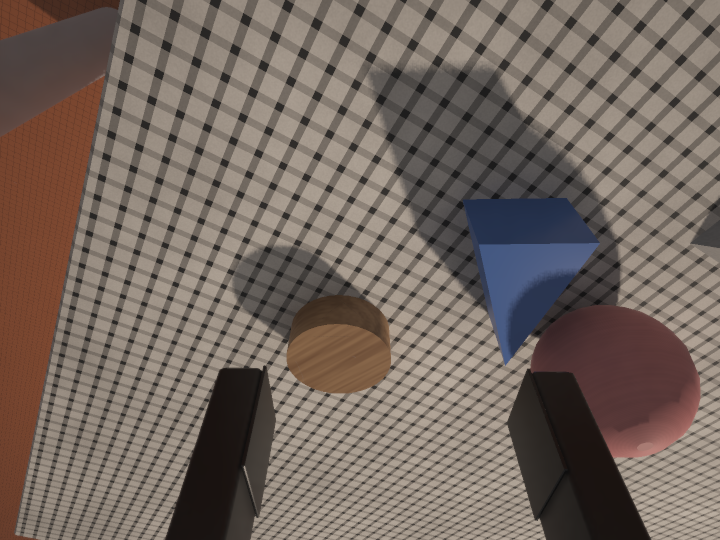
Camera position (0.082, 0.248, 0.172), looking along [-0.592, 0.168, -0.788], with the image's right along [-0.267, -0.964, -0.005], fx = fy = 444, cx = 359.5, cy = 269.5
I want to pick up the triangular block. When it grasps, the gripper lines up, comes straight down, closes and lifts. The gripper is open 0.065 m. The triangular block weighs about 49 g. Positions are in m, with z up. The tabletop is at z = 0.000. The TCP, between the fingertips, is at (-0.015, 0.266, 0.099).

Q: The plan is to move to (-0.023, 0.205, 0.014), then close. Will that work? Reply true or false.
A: true

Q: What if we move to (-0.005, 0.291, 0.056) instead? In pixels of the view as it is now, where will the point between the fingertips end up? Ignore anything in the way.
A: (307, 281)

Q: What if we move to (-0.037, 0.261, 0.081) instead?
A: (420, 386)

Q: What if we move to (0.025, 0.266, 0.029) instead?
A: (356, 150)

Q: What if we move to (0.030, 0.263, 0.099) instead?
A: (362, 260)

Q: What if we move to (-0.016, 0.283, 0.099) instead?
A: (336, 407)

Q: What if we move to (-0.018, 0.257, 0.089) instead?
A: (425, 366)

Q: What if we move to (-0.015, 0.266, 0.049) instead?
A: (386, 277)
